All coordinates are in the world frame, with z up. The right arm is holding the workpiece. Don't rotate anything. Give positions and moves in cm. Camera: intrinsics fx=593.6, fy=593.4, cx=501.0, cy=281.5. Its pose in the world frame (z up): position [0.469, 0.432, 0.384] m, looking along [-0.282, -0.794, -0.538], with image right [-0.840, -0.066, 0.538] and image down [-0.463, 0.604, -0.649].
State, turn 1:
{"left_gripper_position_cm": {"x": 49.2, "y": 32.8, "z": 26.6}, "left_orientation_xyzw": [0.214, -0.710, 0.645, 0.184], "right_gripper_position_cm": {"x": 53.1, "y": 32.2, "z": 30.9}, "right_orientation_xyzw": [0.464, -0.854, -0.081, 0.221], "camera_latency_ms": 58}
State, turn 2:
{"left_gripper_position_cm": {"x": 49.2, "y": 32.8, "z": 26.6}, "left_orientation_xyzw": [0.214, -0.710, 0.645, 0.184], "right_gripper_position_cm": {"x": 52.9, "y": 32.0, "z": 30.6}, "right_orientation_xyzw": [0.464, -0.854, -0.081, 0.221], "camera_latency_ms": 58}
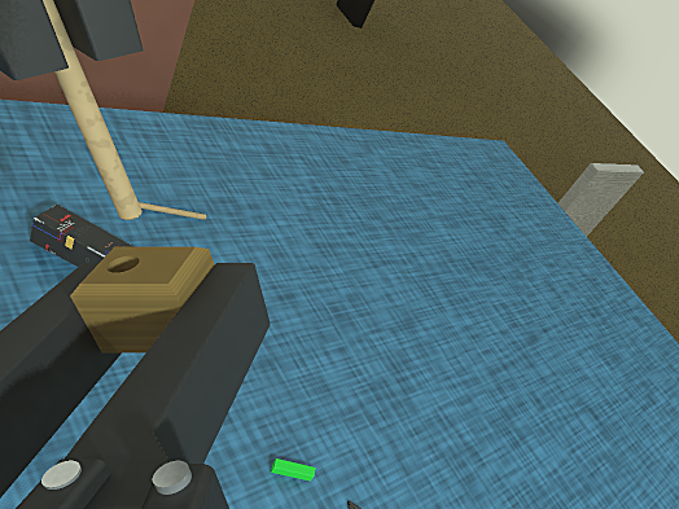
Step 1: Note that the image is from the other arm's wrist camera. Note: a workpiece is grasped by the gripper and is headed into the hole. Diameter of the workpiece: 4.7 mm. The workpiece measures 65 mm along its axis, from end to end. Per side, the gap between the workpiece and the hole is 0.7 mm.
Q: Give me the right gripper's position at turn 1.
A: {"x": 53.1, "y": 32.2, "z": 30.9}
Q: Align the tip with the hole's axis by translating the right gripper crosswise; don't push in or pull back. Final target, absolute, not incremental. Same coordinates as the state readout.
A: {"x": 52.3, "y": 33.6, "z": 31.0}
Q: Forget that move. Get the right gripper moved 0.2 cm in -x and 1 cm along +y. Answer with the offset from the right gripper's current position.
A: {"x": -0.2, "y": 1.0, "z": 0.0}
